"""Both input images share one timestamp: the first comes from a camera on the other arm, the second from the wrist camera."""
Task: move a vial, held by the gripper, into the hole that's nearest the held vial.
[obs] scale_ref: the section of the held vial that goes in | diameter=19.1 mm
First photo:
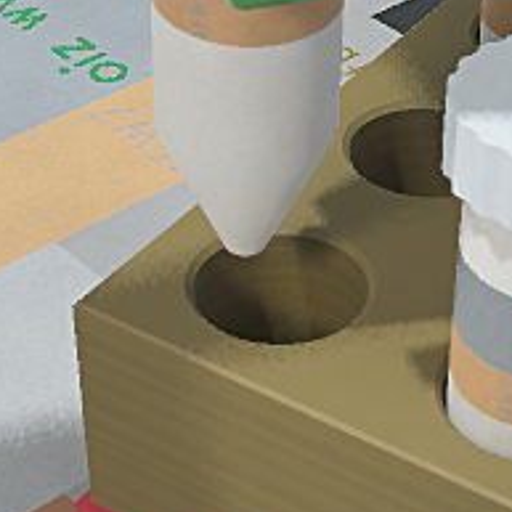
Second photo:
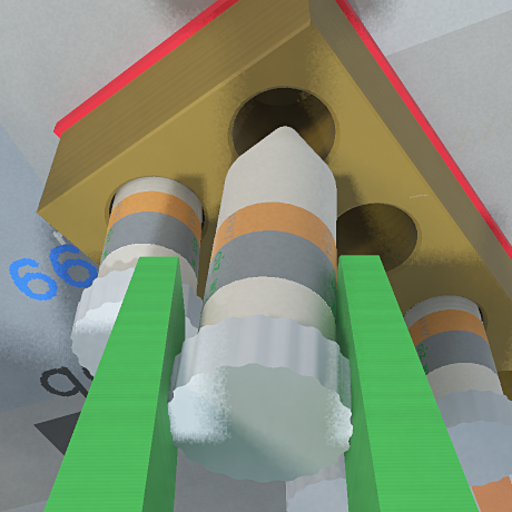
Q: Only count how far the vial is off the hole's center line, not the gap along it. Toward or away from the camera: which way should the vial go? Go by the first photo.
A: Away from the camera
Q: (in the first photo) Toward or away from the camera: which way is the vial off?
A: Toward the camera
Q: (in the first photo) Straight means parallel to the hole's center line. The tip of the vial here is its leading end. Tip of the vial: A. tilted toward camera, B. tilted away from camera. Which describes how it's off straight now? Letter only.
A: B
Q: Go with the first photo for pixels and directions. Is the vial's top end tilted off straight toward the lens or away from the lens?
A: Toward the lens, 4 degrees.
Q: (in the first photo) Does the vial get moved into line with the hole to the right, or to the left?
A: right
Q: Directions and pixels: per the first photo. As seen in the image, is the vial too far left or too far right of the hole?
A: Too far left
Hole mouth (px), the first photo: x=280, y=281
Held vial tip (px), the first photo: x=245, y=241
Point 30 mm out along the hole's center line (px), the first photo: x=280, y=57
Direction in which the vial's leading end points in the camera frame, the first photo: [-0.07, 0.73, 0.68]
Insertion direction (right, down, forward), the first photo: [-0.05, 0.78, 0.63]
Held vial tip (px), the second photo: x=285, y=137
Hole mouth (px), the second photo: x=283, y=137
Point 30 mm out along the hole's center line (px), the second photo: x=288, y=233
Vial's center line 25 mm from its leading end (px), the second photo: x=277, y=219
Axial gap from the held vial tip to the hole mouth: 6.9 mm
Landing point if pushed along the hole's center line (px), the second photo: x=284, y=118
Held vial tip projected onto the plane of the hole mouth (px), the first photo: x=246, y=289
